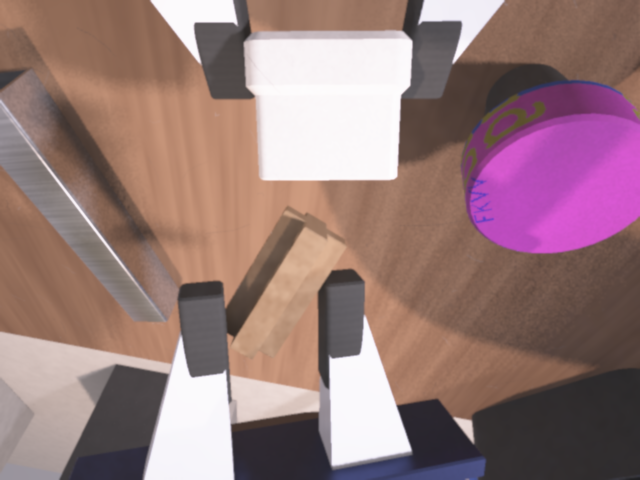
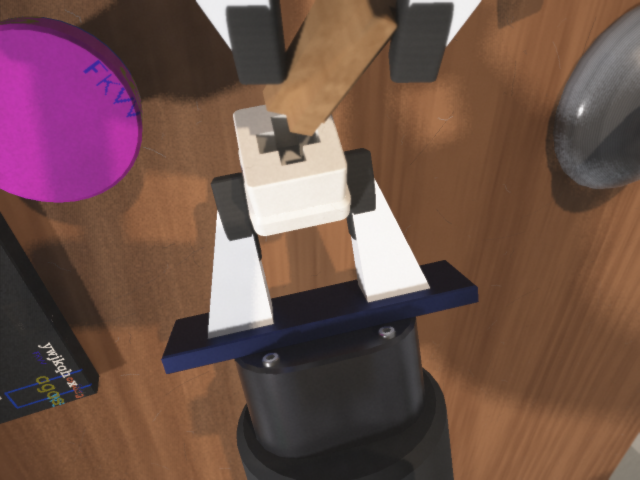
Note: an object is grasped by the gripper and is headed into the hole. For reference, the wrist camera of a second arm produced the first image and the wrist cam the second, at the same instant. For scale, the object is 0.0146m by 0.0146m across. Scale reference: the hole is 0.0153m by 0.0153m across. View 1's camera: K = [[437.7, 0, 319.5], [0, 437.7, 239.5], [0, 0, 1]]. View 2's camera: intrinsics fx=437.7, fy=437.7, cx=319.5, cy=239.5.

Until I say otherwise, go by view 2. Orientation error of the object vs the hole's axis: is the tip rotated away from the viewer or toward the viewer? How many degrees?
2 degrees toward
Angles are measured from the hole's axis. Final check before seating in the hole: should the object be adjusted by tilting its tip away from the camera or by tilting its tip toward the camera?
It should be adjusted by tilting its tip 2° away from the camera.
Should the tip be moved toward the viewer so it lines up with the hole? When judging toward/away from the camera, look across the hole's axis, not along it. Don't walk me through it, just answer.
no
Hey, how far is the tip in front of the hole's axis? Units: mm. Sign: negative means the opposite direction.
+0.8
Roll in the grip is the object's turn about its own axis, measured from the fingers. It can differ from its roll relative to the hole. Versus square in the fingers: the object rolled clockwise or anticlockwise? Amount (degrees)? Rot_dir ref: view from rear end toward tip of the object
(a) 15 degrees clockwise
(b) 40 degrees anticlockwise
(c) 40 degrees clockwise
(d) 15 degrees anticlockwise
d
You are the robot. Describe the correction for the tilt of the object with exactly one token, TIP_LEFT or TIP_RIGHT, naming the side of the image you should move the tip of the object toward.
TIP_RIGHT
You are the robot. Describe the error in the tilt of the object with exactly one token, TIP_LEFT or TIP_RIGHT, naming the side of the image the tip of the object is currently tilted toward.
TIP_LEFT
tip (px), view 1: (316, 225)
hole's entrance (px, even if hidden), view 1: (326, 170)
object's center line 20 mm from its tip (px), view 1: (269, 301)
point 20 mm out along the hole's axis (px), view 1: (326, 263)
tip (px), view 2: (293, 108)
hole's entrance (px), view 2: (288, 138)
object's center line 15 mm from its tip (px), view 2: (328, 58)
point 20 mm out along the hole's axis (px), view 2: (279, 77)
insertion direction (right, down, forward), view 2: [0.02, 0.42, 0.91]
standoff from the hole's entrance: 11.2 mm
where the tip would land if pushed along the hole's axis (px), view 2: (297, 140)
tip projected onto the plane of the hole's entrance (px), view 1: (316, 171)
